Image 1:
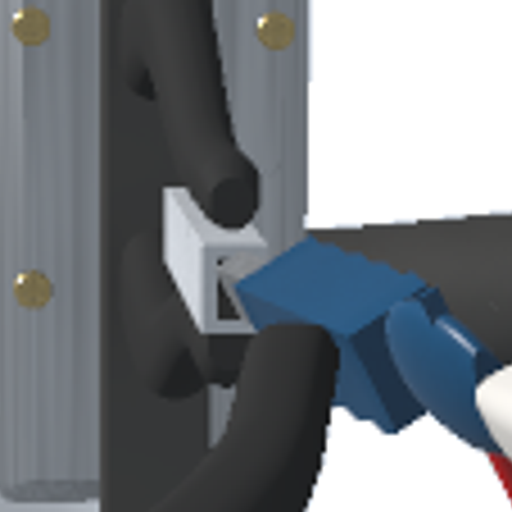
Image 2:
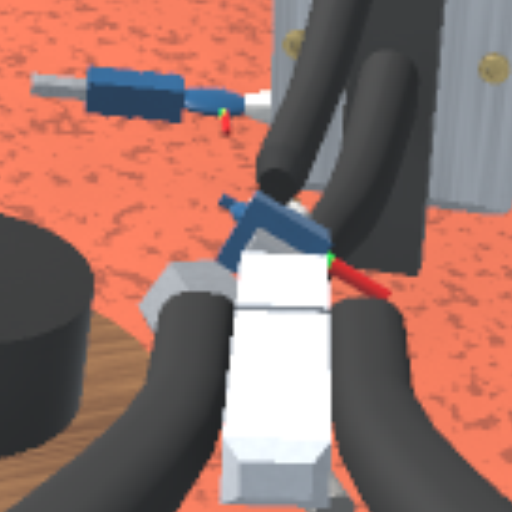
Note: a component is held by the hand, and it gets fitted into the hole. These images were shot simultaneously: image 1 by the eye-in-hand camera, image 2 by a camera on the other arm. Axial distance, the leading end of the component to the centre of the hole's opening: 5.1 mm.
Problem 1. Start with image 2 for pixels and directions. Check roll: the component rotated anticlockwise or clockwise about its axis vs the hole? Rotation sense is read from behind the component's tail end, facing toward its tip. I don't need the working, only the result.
Anticlockwise
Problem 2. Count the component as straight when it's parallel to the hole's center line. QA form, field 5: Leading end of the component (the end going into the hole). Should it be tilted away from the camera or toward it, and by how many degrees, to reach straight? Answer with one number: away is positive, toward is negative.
15.8°
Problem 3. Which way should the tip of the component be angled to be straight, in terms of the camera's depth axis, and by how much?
Away from the camera, 15.8°
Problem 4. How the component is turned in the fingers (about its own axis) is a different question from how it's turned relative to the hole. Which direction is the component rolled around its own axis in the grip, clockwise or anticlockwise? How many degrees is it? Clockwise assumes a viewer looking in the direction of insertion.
Anticlockwise, 28.9°
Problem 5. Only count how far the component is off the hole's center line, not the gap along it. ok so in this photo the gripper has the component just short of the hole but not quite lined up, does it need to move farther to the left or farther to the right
farther to the right
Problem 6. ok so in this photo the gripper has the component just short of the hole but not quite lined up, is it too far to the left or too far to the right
too far to the left
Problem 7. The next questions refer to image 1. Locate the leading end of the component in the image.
(240, 284)
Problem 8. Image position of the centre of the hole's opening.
(234, 288)
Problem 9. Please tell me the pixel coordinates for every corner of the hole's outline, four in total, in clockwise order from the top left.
(216, 257), (252, 257), (251, 318), (216, 319)
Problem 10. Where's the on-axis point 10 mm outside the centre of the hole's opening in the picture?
(247, 308)
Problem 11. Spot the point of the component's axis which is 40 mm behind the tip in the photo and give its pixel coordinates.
(456, 378)
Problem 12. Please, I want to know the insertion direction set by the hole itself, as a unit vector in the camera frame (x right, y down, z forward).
[-0.20, -0.19, 0.96]
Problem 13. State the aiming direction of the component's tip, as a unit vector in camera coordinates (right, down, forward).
[-0.46, -0.19, 0.87]
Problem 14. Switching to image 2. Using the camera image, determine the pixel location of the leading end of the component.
(271, 262)
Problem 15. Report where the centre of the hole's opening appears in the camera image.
(283, 282)
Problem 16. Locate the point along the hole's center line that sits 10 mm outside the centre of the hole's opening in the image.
(285, 245)
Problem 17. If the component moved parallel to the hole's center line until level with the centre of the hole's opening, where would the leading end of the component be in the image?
(270, 281)
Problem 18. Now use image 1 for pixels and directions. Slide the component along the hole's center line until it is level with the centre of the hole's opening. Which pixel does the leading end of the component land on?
(234, 274)
